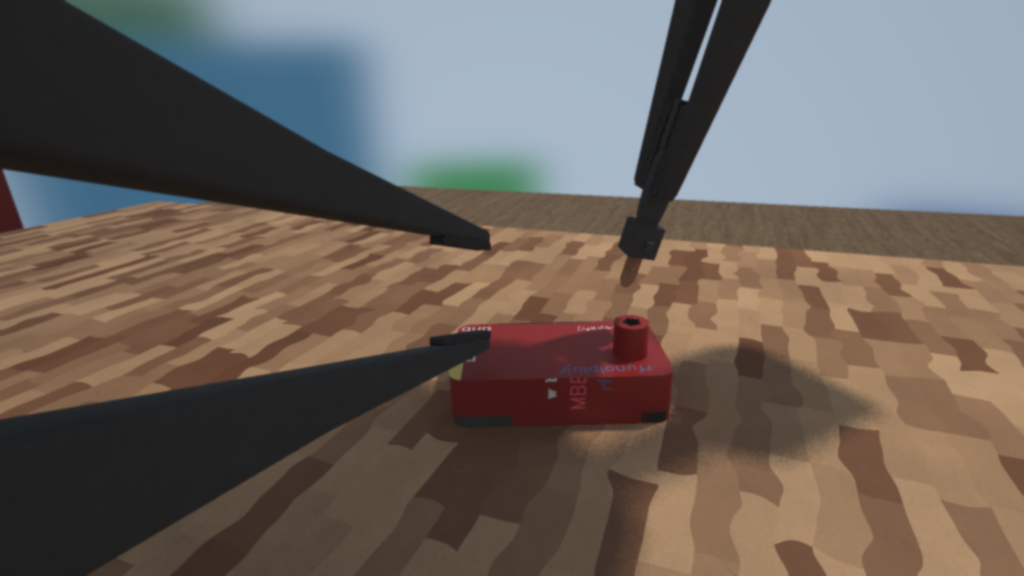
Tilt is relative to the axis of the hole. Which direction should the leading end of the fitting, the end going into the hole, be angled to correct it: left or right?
right

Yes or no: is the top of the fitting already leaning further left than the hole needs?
no

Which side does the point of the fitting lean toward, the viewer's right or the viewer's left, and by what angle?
The viewer's left, 15°

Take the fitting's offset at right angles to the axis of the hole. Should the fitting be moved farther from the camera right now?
No

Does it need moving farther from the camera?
No.

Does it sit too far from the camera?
Yes.

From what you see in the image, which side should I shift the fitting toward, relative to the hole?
The right
